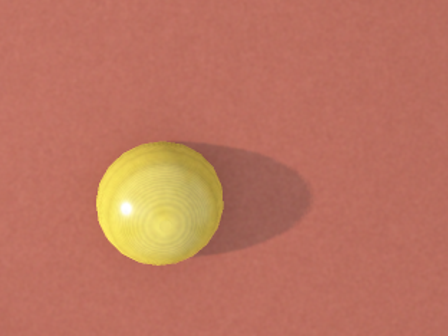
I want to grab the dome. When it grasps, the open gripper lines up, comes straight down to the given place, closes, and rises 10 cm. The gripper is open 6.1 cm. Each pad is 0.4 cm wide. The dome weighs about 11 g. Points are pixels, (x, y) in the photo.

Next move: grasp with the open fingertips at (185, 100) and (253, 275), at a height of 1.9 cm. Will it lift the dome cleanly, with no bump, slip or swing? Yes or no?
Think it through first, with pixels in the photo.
Way in: clear.
Between the pads: nothing. They close 0.7 cm short of it.
Answer: No
